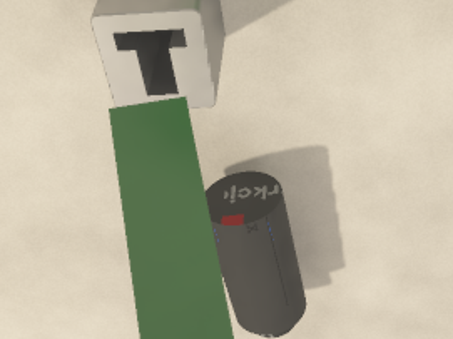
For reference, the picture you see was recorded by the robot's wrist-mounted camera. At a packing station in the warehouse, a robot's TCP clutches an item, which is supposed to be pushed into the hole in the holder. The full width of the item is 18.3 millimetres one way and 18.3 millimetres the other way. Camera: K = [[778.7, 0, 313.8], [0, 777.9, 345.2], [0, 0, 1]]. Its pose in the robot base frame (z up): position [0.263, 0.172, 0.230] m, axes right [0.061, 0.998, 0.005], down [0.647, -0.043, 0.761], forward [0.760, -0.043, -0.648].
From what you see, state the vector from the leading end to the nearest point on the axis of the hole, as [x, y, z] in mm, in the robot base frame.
[-2.3, -2.7, 0.0]

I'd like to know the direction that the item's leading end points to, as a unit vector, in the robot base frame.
[-0.23, -0.20, -0.95]

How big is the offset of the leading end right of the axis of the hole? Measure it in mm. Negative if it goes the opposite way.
3

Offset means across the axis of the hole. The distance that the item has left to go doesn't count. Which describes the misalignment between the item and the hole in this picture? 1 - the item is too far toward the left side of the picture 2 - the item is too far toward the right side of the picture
2

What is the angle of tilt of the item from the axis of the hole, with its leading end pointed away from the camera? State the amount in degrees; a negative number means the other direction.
-8.1

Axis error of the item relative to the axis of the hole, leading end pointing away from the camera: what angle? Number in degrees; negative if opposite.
-8.1

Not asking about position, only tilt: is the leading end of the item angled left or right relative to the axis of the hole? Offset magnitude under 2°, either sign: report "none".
left

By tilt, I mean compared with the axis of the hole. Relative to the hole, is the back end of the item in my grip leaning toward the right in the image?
Yes

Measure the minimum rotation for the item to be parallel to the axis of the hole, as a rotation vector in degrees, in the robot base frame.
[12, -14, 0]

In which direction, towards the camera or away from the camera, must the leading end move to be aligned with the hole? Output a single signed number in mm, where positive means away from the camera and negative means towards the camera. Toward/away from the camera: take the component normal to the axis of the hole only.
-1

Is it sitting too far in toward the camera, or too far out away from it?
Too far out away from it

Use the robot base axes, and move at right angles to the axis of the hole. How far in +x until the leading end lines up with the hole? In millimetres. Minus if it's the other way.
-2

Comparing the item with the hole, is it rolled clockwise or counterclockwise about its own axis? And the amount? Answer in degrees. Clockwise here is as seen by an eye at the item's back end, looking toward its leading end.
clockwise, 2.2°

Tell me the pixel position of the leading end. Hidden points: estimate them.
(154, 129)

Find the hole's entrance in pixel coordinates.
(155, 63)

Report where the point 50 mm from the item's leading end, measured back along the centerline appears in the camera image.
(183, 300)

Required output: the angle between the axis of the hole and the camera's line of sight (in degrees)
31.3°

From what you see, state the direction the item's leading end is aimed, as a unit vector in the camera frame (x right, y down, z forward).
[-0.22, -0.87, 0.45]

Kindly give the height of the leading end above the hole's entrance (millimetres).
27 mm

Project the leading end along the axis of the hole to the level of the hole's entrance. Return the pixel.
(167, 71)

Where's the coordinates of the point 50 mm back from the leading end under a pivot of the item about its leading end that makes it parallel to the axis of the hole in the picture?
(122, 271)
